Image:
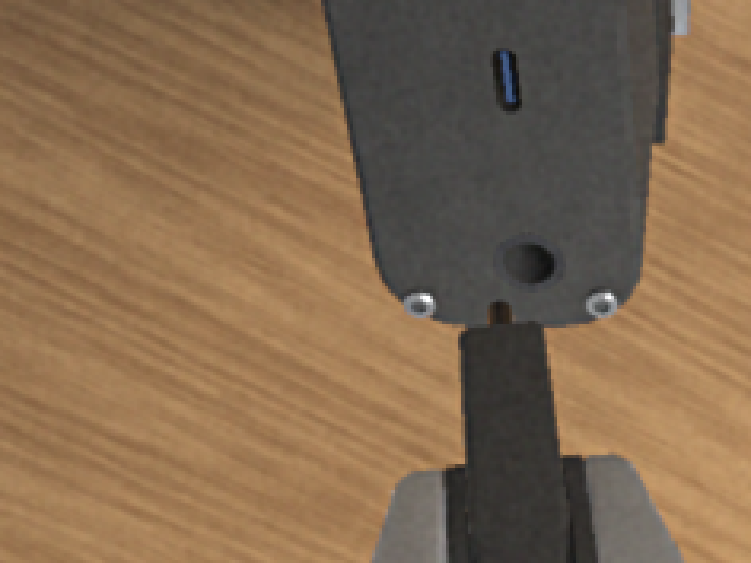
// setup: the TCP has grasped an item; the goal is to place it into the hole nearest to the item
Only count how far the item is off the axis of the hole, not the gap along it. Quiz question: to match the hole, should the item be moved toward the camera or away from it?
Toward it
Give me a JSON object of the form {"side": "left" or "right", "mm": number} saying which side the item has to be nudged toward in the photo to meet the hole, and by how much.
{"side": "left", "mm": 5.1}
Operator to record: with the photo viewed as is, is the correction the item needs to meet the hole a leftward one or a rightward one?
Leftward
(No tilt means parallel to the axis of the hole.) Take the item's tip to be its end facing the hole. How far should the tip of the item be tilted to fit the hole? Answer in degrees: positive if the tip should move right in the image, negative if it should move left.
+9°
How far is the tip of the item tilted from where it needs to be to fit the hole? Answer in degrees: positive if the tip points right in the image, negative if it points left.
-9°
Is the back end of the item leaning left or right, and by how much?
Right, 9°
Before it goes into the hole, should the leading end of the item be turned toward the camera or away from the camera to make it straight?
toward
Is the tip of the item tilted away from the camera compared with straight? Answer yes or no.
yes
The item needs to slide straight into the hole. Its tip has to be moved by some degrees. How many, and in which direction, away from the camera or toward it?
7 degrees, toward the camera.
